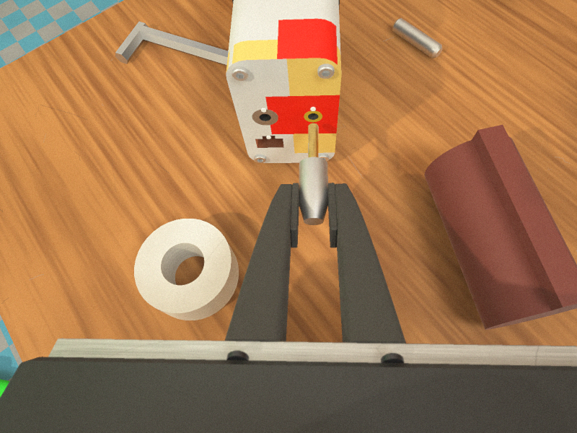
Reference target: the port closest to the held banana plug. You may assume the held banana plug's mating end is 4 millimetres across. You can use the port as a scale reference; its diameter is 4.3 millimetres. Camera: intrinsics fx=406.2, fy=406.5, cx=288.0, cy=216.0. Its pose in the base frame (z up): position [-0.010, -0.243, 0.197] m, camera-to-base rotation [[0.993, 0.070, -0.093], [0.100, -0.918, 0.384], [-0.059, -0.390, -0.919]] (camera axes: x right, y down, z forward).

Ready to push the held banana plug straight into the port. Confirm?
Yes. It's lined up and straight, so push it straight in.

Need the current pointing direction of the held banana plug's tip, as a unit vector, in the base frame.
[-0.08, 1.00, 0.00]

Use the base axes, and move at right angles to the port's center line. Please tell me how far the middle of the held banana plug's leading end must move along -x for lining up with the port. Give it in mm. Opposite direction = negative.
0

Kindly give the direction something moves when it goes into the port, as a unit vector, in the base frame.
[-0.08, 1.00, 0.00]
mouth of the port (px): (313, 116)
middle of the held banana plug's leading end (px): (313, 125)
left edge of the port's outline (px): (307, 116)
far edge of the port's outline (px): (313, 119)
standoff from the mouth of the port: 4 mm
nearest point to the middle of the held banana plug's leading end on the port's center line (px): (313, 125)
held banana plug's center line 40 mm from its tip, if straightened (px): (313, 218)
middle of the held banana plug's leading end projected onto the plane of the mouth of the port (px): (313, 116)
